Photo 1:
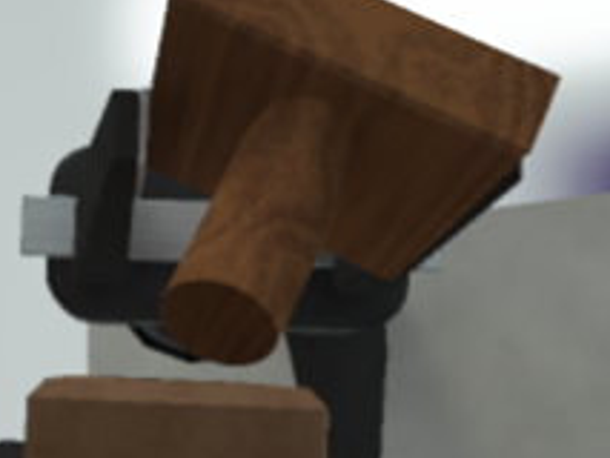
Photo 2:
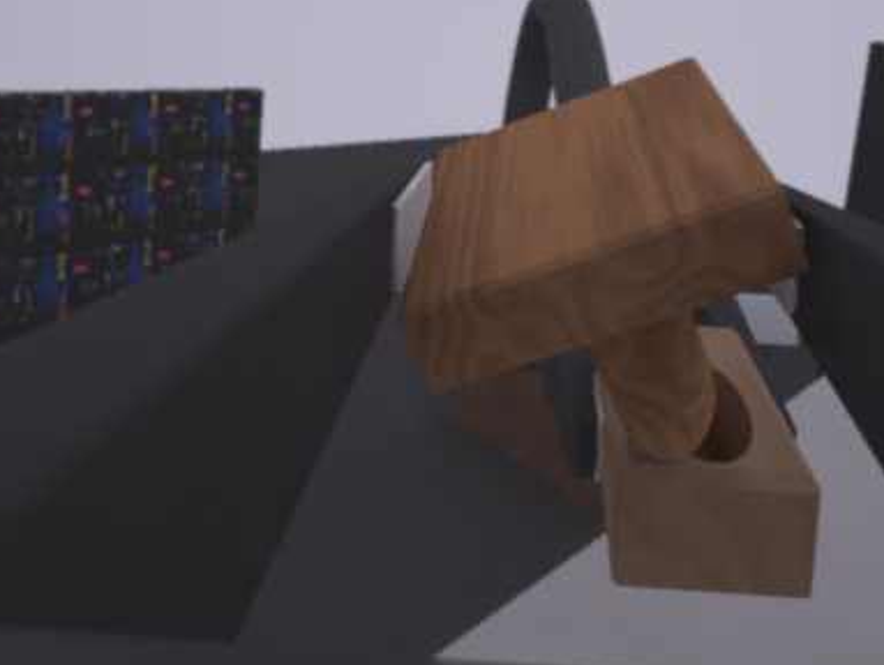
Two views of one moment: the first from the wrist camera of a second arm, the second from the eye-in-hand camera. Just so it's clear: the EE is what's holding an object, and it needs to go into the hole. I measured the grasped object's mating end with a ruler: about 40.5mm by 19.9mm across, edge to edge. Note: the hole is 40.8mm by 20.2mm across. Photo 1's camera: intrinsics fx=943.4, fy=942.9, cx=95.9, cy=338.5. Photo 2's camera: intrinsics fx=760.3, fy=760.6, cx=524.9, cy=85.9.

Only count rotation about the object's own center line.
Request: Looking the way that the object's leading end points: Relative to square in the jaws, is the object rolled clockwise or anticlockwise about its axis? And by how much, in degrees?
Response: Anticlockwise, 3.1°
